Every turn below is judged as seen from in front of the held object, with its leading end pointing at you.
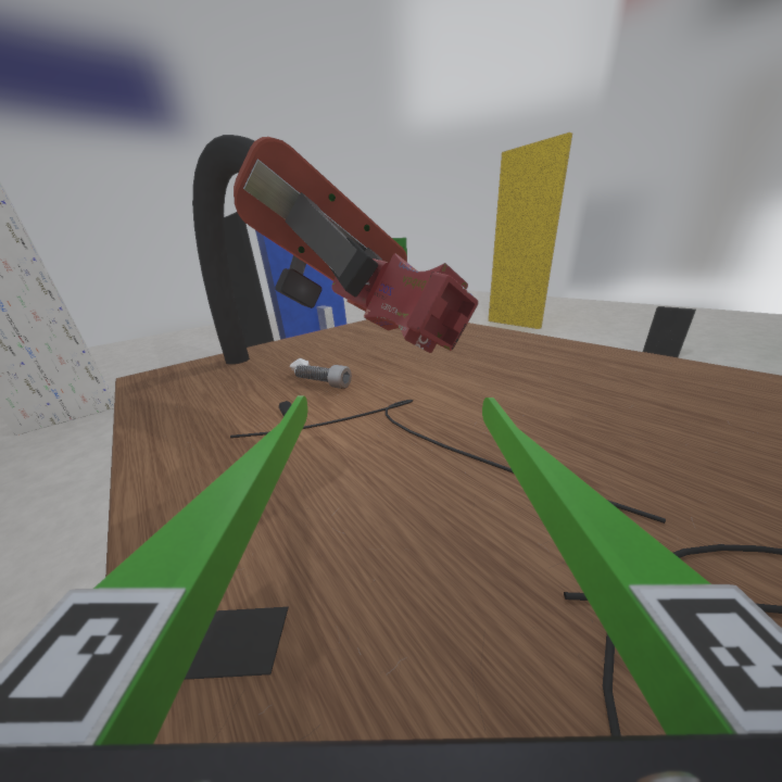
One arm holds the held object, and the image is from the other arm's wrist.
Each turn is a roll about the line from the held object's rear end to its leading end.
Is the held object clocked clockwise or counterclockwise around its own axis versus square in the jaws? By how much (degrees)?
counterclockwise, 3°
